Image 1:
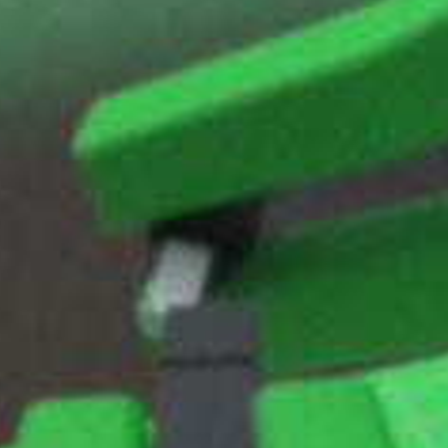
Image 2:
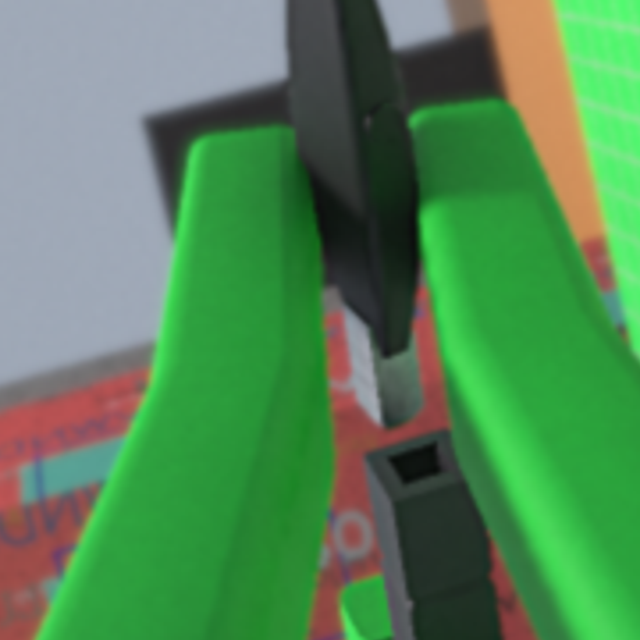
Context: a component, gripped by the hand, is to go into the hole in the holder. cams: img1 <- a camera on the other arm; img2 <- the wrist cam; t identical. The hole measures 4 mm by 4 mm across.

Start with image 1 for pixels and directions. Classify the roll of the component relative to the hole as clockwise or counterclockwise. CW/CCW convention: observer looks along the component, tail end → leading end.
Counterclockwise
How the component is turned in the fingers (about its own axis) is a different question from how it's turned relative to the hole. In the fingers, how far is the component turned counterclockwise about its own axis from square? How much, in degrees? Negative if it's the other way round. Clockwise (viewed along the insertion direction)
26
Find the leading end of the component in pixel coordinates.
(166, 326)
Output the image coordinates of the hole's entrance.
(214, 341)
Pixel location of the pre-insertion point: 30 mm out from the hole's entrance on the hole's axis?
(226, 180)
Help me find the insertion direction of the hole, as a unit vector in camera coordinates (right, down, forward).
[-0.05, 0.46, -0.89]
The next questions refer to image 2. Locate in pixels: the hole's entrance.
(420, 463)
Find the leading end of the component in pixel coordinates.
(392, 419)
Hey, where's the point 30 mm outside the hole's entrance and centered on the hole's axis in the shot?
(361, 87)
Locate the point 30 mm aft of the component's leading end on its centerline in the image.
(342, 67)
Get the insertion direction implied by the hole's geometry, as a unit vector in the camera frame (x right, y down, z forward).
[0.15, 0.93, 0.33]
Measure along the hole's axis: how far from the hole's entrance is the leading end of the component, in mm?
1.8 mm
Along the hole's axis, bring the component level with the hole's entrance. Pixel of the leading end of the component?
(396, 439)
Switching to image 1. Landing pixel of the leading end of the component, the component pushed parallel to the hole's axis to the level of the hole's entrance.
(165, 337)
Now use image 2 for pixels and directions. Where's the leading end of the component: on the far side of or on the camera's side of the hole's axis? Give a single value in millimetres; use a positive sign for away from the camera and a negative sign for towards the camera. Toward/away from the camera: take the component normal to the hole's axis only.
3.5
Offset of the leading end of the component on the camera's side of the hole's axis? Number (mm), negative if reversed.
-3.5
